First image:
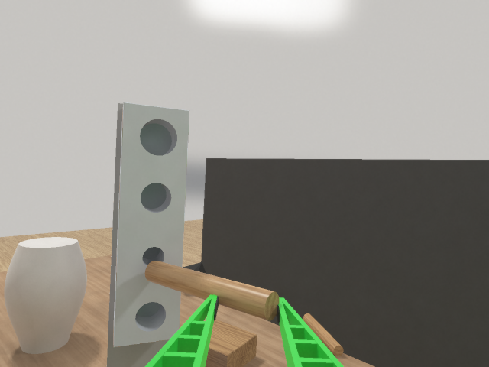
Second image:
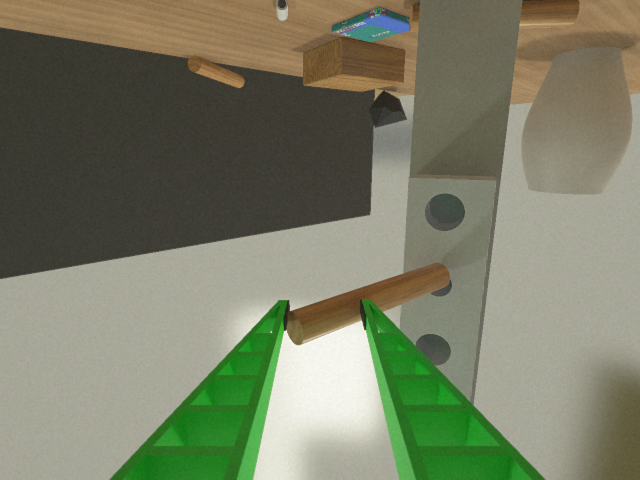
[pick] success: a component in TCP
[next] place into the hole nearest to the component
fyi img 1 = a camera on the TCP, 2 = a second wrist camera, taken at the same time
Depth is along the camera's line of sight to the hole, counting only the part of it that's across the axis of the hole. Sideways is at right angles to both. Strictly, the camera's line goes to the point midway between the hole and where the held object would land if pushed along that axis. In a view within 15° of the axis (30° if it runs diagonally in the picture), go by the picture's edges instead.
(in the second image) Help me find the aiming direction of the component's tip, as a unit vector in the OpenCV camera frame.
[0.81, -0.17, 0.56]
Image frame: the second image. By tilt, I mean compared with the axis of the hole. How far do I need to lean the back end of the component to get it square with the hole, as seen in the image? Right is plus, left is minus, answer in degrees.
30.2°
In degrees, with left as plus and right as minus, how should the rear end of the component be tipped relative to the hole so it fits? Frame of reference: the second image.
-30.2°
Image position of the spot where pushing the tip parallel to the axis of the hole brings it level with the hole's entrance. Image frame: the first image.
(152, 268)
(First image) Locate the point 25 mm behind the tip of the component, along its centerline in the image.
(182, 279)
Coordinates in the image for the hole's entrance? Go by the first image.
(153, 257)
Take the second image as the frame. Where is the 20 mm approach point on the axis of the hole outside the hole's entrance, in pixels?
(434, 299)
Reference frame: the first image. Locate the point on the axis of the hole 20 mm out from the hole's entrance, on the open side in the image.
(157, 266)
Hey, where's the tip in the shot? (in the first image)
(153, 271)
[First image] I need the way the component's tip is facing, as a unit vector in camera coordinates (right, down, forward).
[-0.80, -0.02, 0.60]
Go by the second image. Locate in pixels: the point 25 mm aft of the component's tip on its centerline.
(403, 288)
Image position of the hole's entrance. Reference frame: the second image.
(438, 284)
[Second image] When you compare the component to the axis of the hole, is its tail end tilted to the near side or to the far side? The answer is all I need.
Far side
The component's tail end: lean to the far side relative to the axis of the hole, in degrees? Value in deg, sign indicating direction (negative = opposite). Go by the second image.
+8.1
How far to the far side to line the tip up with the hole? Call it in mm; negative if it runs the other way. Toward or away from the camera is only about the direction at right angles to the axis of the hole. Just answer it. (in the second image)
+6.6
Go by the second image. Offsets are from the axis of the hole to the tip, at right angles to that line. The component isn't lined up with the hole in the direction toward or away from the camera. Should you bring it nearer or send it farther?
Farther
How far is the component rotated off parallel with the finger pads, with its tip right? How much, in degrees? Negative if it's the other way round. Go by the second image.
+53.3
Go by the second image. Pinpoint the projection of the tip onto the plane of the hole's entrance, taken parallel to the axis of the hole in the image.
(439, 271)
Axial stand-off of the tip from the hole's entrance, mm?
5.5 mm
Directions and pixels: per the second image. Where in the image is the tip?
(438, 275)
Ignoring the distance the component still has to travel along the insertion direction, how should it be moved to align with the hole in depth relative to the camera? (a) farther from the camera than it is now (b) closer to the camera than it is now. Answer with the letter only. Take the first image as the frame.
b
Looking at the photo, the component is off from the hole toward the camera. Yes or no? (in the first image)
No
